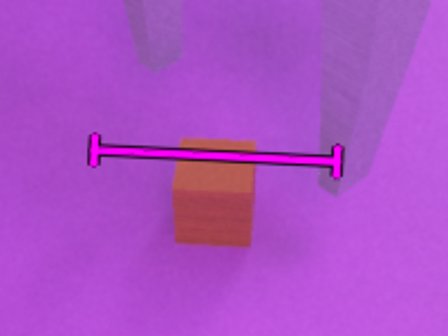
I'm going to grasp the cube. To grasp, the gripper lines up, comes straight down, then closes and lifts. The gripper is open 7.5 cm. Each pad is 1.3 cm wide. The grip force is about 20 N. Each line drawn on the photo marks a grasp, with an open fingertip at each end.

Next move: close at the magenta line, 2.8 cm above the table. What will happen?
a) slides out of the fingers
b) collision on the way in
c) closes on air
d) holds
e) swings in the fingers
c
